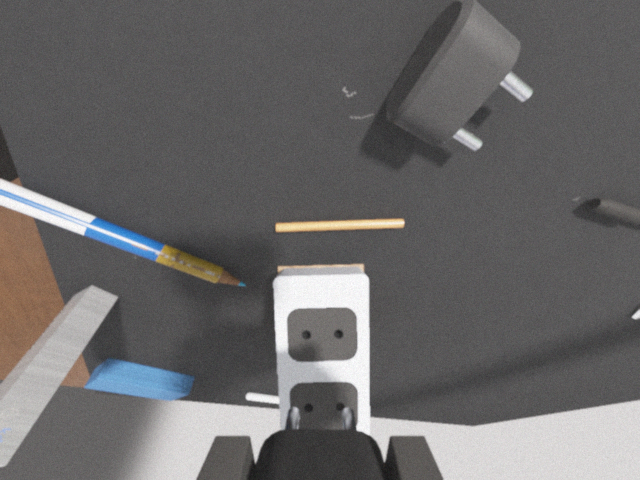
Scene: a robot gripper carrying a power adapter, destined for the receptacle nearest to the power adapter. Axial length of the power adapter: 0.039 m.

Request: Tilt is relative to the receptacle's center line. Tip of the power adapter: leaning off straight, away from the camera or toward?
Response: Away

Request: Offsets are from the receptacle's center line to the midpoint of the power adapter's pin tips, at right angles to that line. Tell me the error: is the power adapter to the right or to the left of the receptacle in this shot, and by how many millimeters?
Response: To the left, 1.0 millimeters

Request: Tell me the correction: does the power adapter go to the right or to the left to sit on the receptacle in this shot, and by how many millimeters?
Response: To the right, 1.0 millimeters

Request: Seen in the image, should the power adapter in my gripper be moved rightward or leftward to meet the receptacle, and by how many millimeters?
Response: Rightward, 1.0 mm
